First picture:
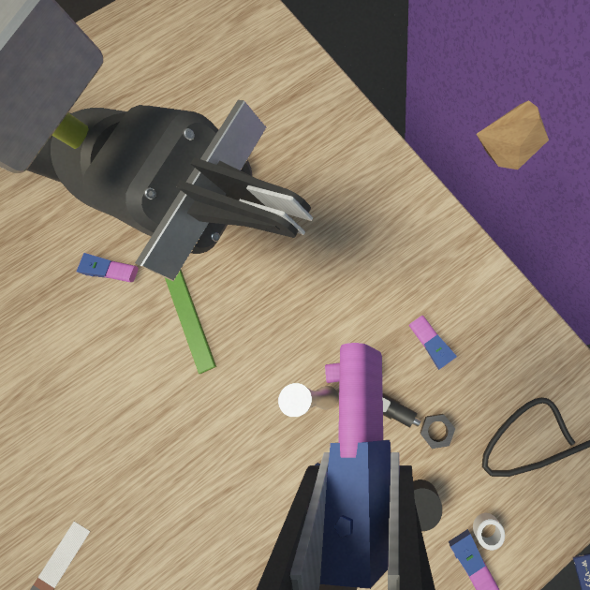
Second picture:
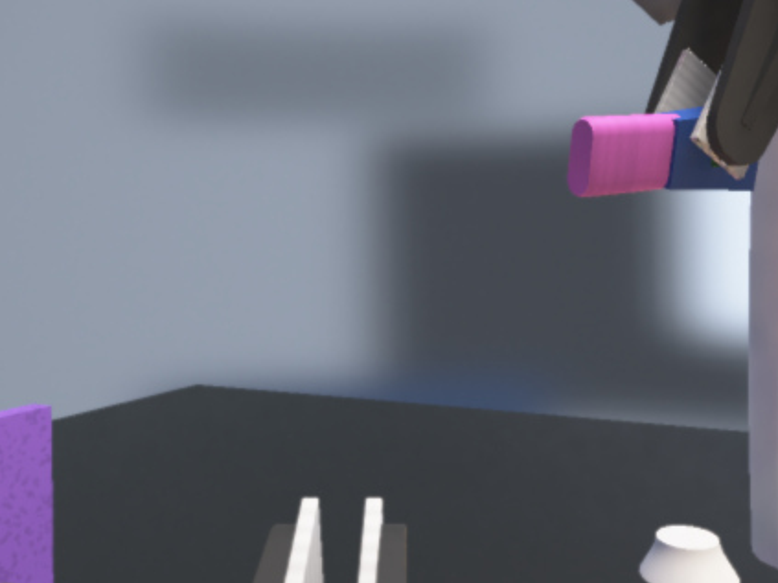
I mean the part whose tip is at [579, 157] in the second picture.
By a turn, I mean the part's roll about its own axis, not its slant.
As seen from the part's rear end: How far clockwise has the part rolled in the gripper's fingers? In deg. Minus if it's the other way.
-17

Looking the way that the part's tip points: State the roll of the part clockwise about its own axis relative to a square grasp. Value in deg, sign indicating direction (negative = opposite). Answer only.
-17

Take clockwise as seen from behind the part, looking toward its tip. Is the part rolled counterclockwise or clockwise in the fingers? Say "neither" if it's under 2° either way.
counterclockwise
